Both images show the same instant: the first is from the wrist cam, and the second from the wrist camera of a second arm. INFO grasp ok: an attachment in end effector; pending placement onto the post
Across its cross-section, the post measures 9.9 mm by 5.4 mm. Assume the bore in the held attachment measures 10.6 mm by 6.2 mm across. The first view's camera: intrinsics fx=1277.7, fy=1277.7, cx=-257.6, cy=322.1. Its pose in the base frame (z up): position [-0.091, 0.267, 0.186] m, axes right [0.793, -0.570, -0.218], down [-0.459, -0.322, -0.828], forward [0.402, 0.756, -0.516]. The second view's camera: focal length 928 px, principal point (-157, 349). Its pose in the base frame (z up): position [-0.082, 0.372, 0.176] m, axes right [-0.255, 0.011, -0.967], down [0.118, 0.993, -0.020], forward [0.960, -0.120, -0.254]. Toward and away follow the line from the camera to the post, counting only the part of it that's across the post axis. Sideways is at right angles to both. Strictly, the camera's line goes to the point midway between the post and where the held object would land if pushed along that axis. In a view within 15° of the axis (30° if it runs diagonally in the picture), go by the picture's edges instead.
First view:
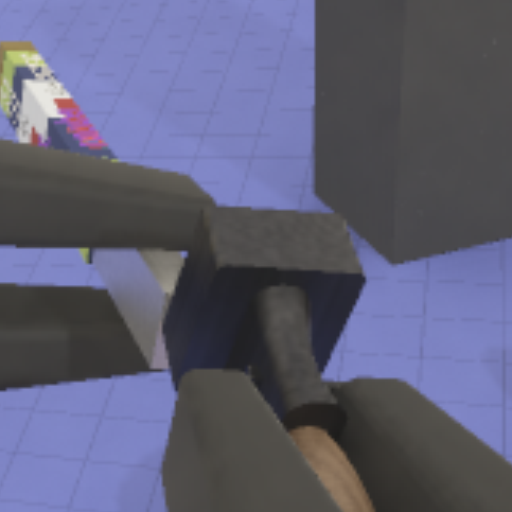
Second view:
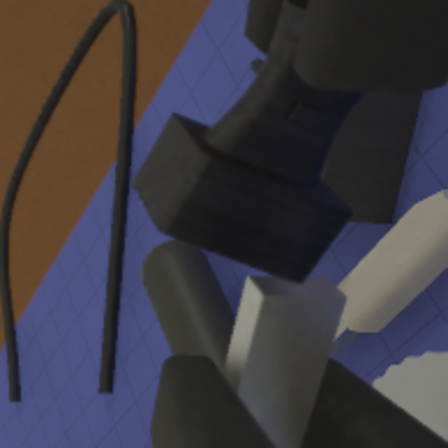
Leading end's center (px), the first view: (247, 275)
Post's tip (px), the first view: (180, 332)
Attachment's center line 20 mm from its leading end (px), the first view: (285, 407)
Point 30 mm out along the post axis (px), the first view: (262, 460)
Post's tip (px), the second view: (296, 286)
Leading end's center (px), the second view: (212, 232)
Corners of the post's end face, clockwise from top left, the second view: (247, 275), (328, 277), (347, 297), (262, 295)
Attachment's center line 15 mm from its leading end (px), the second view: (285, 121)
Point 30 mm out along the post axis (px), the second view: (368, 28)
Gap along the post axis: 0.49 cm
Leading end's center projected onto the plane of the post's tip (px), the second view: (204, 268)
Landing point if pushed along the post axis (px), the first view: (234, 259)
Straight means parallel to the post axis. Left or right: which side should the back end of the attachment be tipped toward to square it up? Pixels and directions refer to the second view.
Left
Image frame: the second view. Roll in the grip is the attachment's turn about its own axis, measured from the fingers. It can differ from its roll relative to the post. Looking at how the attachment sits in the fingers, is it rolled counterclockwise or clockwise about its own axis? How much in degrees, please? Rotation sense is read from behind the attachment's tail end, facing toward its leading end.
0°
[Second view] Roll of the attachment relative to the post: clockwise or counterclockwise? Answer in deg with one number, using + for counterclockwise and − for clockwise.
0
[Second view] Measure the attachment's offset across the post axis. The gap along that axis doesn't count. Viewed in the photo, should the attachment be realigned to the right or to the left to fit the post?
Right
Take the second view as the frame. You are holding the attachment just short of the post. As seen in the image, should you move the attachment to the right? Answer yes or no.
Yes
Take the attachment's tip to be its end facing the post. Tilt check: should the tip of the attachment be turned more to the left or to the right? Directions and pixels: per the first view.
left
